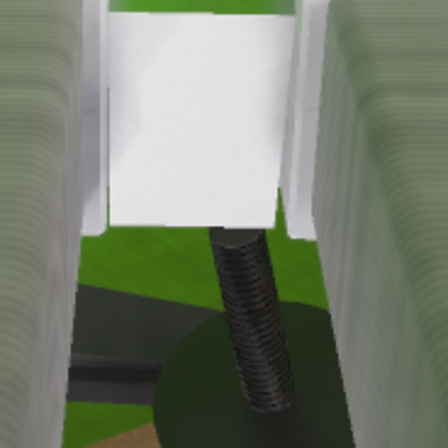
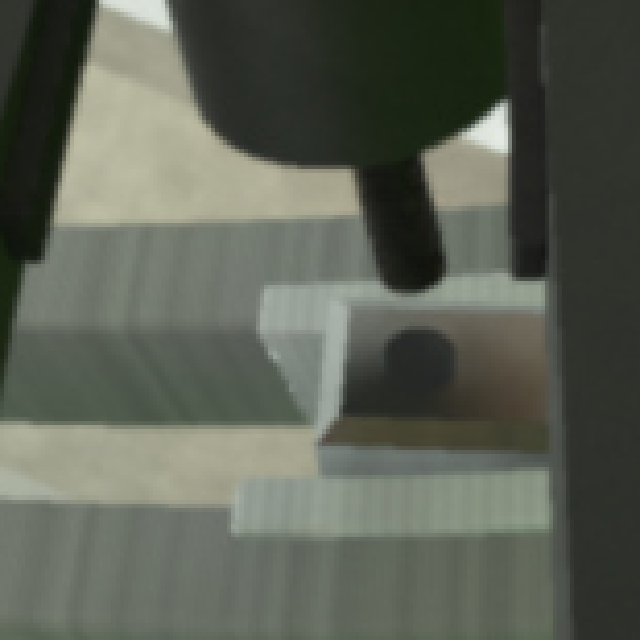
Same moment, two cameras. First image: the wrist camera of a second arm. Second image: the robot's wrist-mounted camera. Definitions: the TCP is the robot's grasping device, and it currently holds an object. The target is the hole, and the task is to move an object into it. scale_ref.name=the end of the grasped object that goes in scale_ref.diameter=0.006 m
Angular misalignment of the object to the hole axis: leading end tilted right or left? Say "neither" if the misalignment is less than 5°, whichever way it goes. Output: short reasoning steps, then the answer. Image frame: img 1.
Leading end at [235, 224]
30 mm back along its center line: [277, 432]
If it were straight, that would be at [221, 396]
The difference has a component of 56.3 px right
At about 8.74 px/mm, that's 56.3 / 8.74 = 6.4 mm
Its rear end leans asin(6.4 / 30) = 12° that way, so its leading end points left
Answer: left

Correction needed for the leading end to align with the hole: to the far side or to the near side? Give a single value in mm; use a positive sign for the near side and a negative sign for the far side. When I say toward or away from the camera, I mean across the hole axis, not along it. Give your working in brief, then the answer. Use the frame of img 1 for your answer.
Img 1: leading end at [235, 224], hole at [192, 170]
Img 2: leading end at [413, 272], hole at [419, 360]
Let g be the gap along the axis, d the offset away from img 1's camera, and s the offset to the right in img 1
s ≈ 4.7 mm
In img 1 it looks 5.1 mm out along the axis: 0.67 g - 0.74 d + 0.02 s = 5.1
In img 2 it looks -0.2 mm across the axis (right is positive): 1.0 d = -0.2
Solving: g = 7.3 mm, d = -0.2 mm
Answer: -0.2

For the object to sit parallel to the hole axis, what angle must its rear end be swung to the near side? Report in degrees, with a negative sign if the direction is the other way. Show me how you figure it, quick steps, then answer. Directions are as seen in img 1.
Leading end at [235, 224]
30 mm back along its center line: [277, 432]
If it were straight, that would be at [221, 396]
The difference has a component of 35.0 px to the near side
At about 8.31 px/mm, that's 35.0 / 8.31 = 4.2 mm
Its rear end leans asin(4.2 / 30) = 8° that way, so its leading end points to the far side
Answer: -8
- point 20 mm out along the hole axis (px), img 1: [186, 297]
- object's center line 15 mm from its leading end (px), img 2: [382, 142]
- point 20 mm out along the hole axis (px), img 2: [414, 234]
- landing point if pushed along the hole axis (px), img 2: [415, 315]
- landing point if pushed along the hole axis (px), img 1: [239, 176]

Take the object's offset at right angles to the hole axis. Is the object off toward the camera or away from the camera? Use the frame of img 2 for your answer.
away from the camera

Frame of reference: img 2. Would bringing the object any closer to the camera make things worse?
No

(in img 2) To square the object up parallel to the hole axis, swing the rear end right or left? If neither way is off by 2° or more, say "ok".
right

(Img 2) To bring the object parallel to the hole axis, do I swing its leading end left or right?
left
